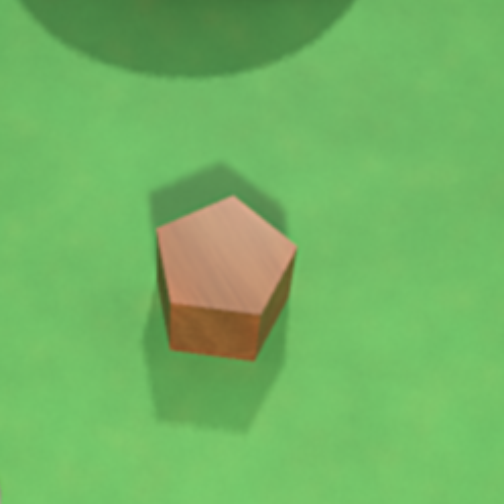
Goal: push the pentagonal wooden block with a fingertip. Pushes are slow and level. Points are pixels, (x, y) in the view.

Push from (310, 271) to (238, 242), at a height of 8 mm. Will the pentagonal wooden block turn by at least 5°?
Yes
